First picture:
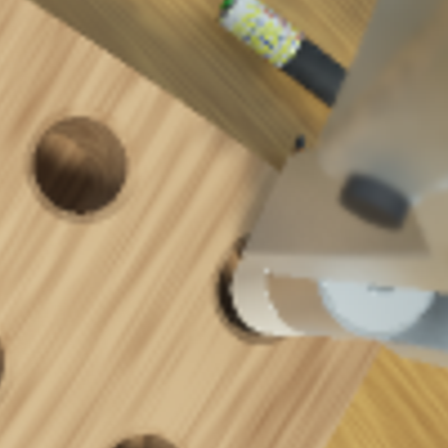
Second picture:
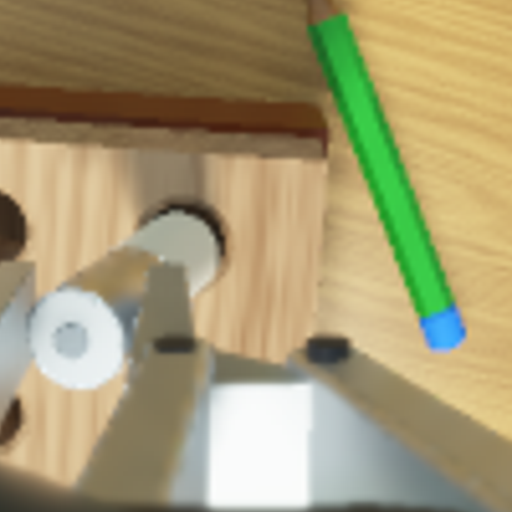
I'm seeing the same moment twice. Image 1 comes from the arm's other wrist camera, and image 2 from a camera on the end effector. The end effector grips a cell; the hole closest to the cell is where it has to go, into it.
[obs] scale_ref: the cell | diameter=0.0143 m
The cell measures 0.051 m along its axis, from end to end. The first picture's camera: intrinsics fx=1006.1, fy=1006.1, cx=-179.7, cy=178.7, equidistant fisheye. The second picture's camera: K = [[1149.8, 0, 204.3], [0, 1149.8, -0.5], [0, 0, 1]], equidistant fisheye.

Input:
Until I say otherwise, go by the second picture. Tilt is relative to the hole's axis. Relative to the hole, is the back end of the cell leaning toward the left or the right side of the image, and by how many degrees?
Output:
Toward the left side, 12.0 degrees

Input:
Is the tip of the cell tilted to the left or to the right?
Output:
The tip is tilted to the right.
